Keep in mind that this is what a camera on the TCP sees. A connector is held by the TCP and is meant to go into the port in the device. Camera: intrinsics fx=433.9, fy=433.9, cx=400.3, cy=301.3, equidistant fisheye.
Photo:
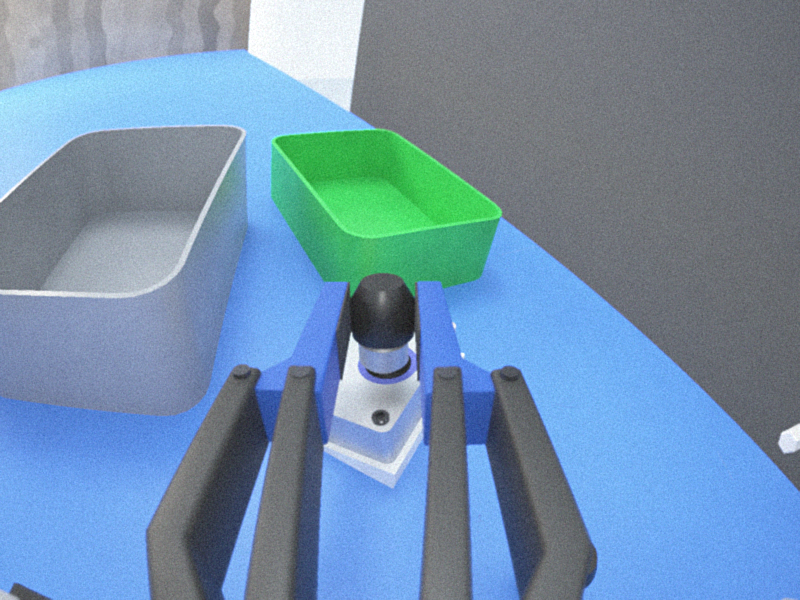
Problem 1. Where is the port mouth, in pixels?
[388, 362]
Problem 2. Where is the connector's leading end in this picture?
[383, 363]
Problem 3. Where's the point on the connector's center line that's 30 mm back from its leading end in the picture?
[382, 292]
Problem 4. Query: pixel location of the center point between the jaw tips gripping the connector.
[382, 304]
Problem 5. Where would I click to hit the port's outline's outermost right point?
[411, 360]
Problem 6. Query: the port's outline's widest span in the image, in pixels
47 px
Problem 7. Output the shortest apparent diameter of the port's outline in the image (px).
31 px
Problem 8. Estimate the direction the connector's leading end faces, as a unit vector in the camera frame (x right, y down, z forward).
[0.00, 0.88, 0.47]
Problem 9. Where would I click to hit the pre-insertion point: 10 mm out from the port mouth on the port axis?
[386, 344]
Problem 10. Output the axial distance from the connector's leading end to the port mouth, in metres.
0.0083 m
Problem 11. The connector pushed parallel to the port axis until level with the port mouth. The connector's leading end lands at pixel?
[385, 378]
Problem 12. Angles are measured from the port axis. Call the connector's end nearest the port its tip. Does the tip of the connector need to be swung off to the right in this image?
Yes.
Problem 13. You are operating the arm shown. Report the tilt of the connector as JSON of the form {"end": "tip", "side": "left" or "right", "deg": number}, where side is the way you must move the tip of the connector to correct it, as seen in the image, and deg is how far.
{"end": "tip", "side": "right", "deg": 4}
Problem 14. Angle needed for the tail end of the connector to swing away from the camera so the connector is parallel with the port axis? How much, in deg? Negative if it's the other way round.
-6
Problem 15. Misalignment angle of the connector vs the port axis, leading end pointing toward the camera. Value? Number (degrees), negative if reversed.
6
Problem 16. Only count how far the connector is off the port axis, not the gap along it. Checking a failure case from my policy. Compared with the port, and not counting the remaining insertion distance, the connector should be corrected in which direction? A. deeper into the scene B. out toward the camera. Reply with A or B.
A
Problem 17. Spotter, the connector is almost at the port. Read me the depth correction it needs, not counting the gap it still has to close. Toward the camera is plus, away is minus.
-9.3 mm
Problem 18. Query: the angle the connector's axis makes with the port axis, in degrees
7°
